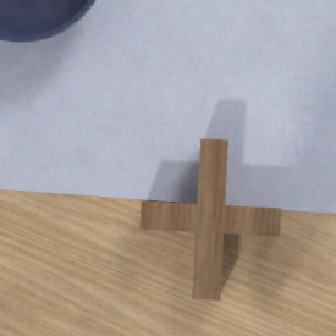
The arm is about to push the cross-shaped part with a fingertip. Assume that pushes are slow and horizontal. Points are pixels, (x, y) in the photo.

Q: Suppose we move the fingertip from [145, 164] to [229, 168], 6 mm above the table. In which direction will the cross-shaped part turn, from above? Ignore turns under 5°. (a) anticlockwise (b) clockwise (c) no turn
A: b
